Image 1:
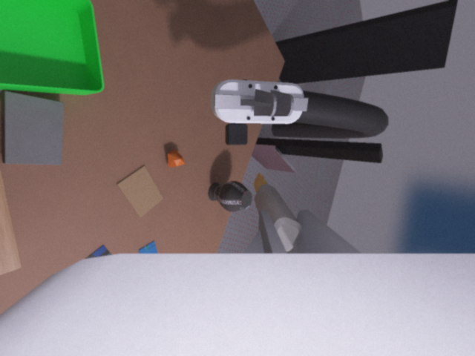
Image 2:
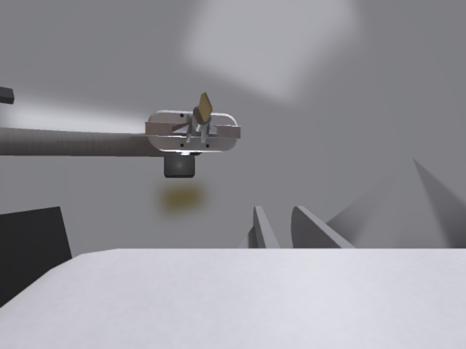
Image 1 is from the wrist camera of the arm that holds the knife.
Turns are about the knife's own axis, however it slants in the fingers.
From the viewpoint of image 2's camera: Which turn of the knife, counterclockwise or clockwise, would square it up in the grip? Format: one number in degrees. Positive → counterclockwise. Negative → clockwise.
-25

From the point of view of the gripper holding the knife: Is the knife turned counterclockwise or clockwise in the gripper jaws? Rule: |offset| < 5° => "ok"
Clockwise

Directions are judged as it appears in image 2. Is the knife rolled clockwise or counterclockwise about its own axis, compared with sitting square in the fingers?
Counterclockwise

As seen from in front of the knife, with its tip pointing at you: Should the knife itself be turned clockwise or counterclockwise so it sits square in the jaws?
Clockwise
